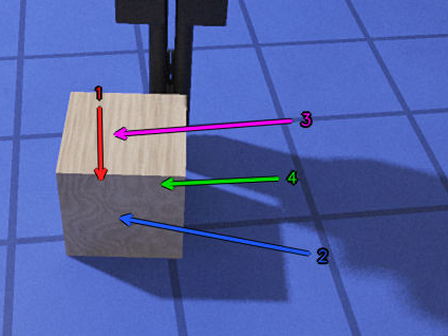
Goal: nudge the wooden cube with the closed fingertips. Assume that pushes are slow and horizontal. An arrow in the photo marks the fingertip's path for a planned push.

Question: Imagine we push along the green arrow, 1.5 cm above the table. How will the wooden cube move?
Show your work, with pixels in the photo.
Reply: The push goes from (277, 178) to (163, 184).
In the photo, it goes mostly left.
The center of mass is at (126, 174). Projected to the push's height, it's at (126, 186).
The push's line passes through the center of mass.
Pushing left, through the center of mass, slides it with almost no turn.
Answer: It slides along with almost no turn.
